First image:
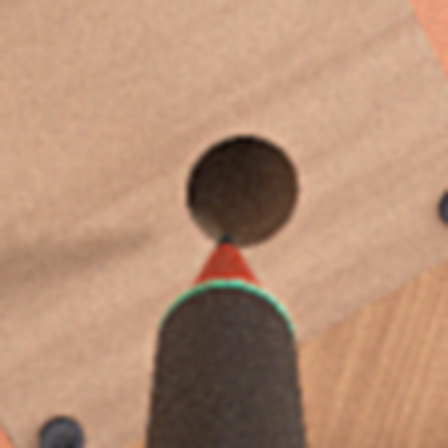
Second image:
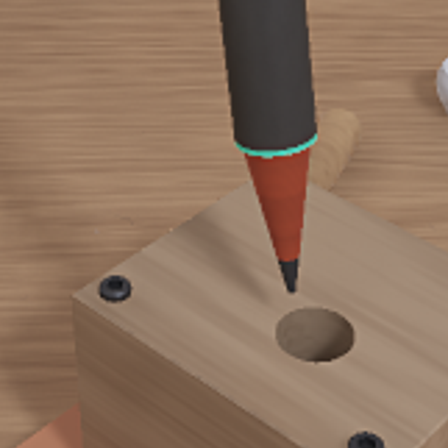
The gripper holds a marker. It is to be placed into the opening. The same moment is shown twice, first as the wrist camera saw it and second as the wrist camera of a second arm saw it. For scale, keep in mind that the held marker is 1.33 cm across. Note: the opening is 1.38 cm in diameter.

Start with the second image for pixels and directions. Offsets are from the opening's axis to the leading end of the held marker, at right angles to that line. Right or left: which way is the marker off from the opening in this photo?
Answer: It's off to the left.

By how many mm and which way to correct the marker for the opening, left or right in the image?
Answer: 4.4 mm right

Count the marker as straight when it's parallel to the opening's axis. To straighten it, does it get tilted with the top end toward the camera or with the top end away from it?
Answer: Top toward

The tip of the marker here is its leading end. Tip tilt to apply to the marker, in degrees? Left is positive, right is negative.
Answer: +8°

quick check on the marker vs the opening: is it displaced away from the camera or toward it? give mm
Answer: away from the camera, 1.7 mm

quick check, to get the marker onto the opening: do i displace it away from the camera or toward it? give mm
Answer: toward the camera, 1.7 mm

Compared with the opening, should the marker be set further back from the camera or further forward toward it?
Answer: Further forward
